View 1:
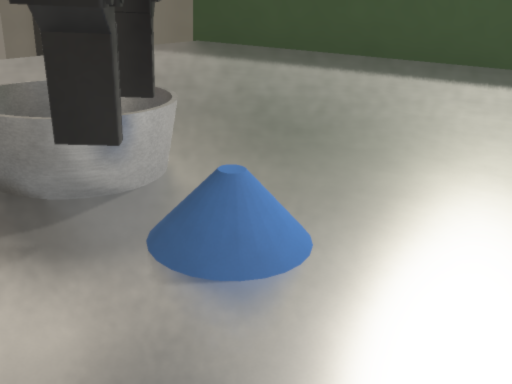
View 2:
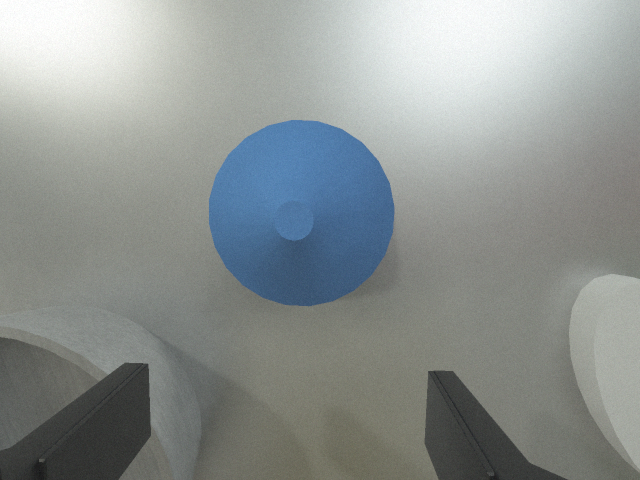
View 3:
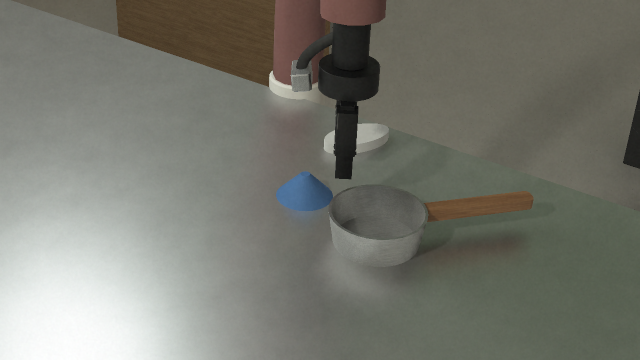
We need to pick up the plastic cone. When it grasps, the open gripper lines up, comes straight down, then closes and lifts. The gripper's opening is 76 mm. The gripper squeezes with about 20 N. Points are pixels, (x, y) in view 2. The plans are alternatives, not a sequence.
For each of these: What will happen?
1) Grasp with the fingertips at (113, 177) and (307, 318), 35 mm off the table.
The fingers miss it, and close on air.
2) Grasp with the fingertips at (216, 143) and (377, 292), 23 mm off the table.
It slips out of the fingers as they lift.
